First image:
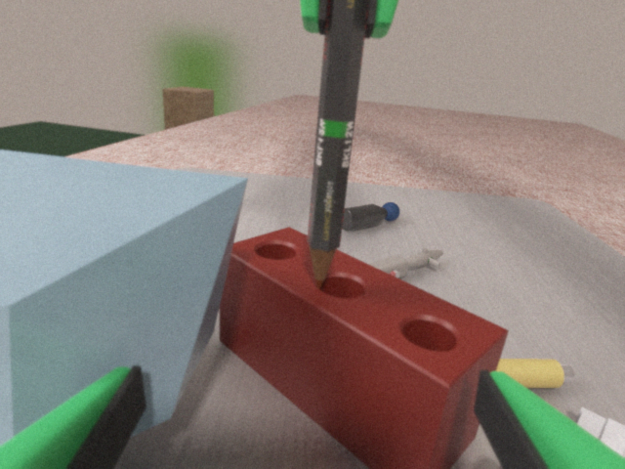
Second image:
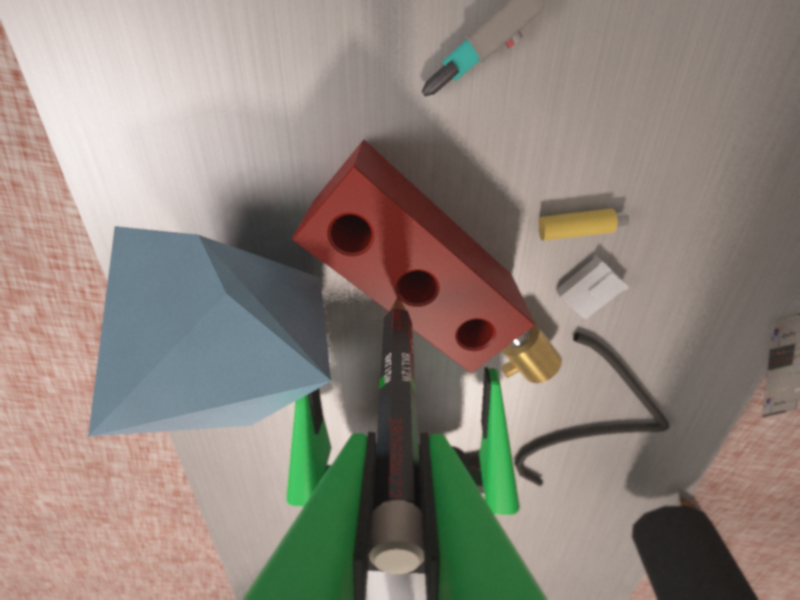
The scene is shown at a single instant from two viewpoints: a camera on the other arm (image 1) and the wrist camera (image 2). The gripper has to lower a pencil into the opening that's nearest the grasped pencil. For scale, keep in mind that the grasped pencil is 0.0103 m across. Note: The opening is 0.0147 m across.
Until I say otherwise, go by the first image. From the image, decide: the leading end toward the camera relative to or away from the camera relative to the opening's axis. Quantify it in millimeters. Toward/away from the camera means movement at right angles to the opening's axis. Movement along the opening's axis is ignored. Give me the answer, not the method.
toward, 4.5 mm
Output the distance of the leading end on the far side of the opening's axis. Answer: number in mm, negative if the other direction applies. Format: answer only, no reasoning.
-4.5
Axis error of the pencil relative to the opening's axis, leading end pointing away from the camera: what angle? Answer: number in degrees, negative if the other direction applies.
-1
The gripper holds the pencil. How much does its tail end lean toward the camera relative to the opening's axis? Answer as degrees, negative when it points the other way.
-1
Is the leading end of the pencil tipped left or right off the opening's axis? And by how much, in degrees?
0 degrees
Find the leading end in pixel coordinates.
[318, 288]
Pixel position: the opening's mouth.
[341, 284]
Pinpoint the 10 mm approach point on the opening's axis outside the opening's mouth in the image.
[345, 256]
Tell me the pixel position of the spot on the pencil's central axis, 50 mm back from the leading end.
[335, 126]
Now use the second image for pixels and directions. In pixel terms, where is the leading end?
[398, 298]
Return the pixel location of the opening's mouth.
[417, 288]
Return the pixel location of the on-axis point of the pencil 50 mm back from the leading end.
[397, 387]
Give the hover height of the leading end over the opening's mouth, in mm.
0.2 mm
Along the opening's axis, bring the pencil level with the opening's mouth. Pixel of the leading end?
[398, 297]
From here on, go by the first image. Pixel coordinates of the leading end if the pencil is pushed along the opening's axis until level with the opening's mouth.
[318, 289]
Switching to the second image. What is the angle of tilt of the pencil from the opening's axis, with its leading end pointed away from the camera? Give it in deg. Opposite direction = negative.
1
